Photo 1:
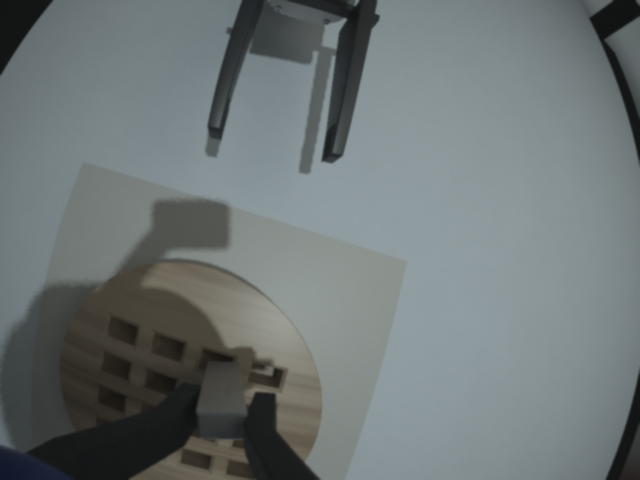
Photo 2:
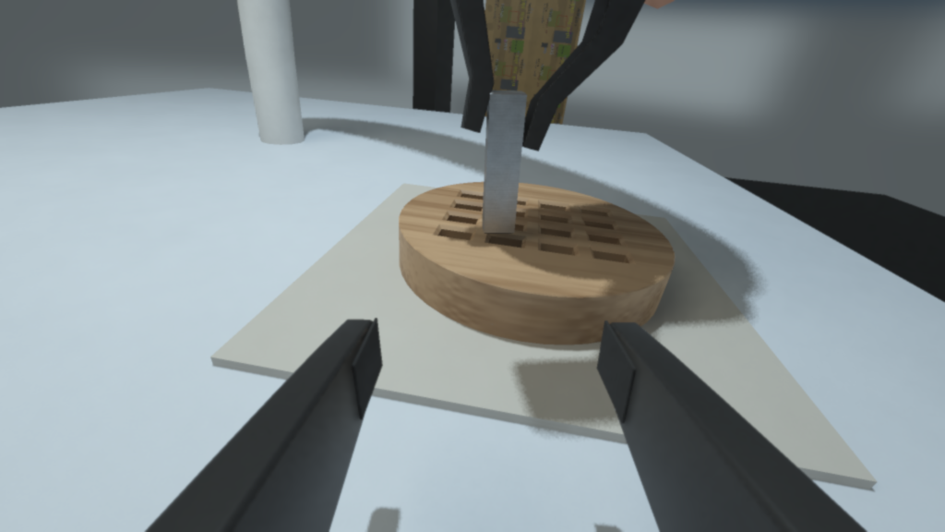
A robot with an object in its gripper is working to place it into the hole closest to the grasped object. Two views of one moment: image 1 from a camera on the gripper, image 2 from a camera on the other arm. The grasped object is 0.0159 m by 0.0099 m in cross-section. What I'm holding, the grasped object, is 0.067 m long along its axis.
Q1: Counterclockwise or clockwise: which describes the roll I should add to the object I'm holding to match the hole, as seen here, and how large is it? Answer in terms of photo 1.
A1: Clockwise, 13°.
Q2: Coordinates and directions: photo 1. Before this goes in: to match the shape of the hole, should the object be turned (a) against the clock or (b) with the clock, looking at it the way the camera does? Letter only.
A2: b
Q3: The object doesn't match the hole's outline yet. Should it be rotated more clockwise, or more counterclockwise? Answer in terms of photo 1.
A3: It should be rotated more clockwise.
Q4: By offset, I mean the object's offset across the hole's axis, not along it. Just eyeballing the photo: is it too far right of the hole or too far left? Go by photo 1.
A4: It's too far right.
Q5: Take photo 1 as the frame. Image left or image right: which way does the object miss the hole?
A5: Image right
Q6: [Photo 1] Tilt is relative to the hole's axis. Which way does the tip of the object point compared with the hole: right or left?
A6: Left
